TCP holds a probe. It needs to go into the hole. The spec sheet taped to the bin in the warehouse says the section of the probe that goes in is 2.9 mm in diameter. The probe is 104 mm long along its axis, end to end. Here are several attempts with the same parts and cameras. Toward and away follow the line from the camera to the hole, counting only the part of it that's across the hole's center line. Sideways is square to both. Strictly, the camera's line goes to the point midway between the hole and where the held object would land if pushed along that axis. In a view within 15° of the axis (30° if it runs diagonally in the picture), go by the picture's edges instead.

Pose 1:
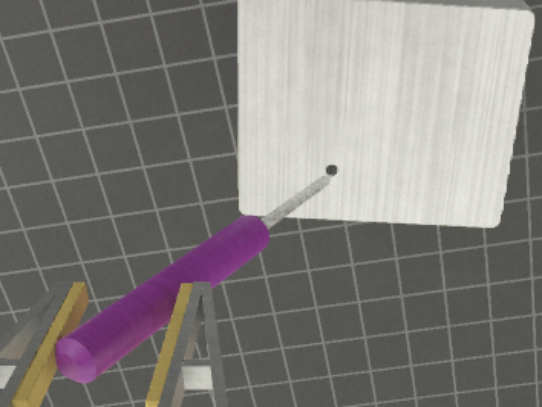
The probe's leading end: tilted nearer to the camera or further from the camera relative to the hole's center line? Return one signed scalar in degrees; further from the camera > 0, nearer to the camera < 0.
2
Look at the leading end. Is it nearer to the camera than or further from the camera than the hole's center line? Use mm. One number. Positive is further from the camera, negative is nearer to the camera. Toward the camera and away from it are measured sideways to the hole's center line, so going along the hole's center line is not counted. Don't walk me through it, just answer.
-3.0
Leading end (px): (331, 176)
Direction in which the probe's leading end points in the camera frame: [0.43, -0.45, 0.79]
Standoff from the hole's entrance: 10.9 mm

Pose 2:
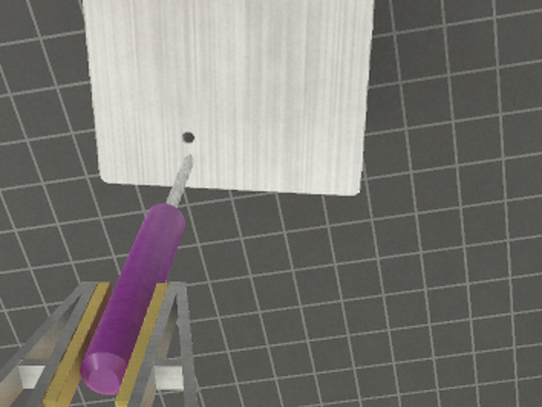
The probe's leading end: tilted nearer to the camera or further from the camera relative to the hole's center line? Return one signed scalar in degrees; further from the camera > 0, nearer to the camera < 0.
0
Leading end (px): (190, 155)
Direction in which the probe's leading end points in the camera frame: [-0.01, -0.53, 0.85]
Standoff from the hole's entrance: 11.2 mm

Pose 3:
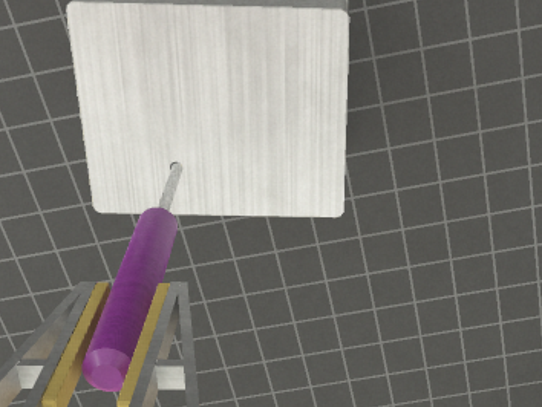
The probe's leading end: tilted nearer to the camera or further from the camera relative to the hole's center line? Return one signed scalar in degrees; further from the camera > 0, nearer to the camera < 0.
2
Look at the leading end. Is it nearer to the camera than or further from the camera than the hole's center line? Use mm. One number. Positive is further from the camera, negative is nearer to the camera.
-9.0
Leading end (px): (179, 162)
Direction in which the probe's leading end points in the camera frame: [-0.05, -0.51, 0.86]
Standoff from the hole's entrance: 16.3 mm

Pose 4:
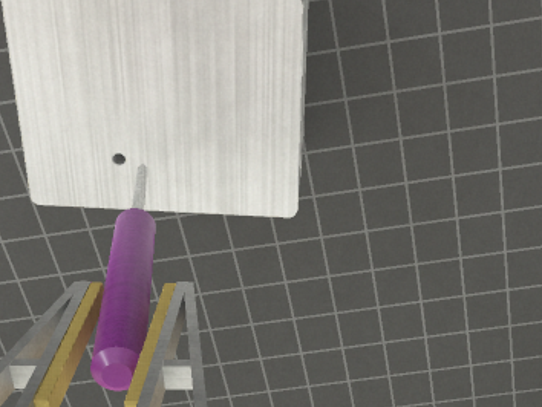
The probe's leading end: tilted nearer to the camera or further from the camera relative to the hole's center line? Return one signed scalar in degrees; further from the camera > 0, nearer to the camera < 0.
6
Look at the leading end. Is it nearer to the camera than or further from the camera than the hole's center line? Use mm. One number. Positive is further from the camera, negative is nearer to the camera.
-4.1
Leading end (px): (143, 164)
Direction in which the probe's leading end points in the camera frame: [-0.16, -0.50, 0.85]
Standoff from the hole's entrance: 3.7 mm

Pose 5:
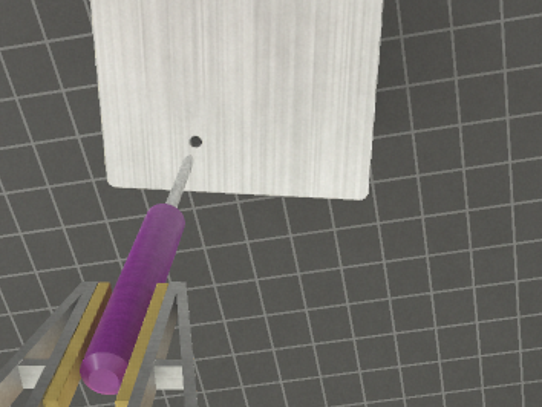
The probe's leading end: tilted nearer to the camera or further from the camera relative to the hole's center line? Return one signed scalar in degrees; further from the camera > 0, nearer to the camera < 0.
0
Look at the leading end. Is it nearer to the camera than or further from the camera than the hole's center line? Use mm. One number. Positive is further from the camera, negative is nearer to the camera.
0.0
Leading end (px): (190, 155)
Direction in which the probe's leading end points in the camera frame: [-0.01, -0.53, 0.85]
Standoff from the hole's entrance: 9.7 mm

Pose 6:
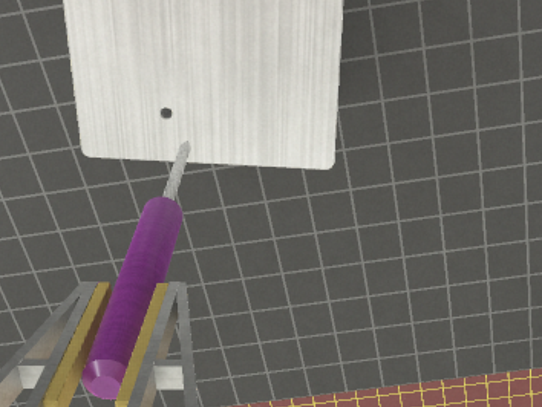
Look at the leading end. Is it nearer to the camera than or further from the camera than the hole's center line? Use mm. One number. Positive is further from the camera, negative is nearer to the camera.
-5.0
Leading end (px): (187, 141)
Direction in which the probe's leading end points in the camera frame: [-0.01, -0.58, 0.82]
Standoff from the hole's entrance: 22.2 mm

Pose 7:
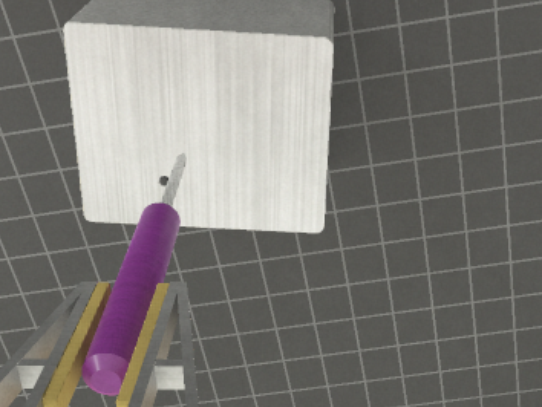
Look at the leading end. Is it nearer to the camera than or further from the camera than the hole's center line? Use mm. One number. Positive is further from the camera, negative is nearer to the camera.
-21.8
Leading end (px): (183, 153)
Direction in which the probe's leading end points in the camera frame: [-0.03, -0.54, 0.84]
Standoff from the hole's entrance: 24.4 mm

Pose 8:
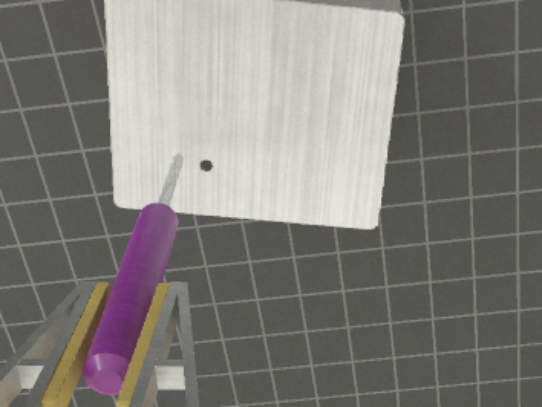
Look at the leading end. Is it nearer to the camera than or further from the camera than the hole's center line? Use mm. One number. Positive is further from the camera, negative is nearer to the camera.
-1.8
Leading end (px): (180, 153)
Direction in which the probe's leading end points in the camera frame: [-0.04, -0.54, 0.84]
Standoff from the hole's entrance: 2.9 mm
